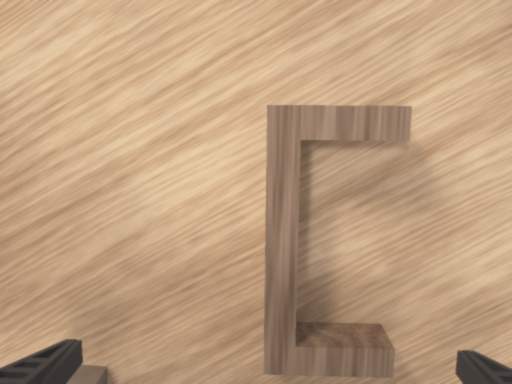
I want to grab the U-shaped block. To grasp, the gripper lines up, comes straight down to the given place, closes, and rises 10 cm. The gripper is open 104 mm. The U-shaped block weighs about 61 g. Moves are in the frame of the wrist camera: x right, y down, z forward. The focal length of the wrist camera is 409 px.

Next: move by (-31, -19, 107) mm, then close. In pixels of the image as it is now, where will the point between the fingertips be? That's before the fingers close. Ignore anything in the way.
(203, 241)

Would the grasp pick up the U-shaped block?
Yes

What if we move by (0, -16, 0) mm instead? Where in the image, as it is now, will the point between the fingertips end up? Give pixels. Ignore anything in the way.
(266, 297)

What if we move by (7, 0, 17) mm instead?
(286, 334)

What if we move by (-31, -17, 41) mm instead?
(181, 268)
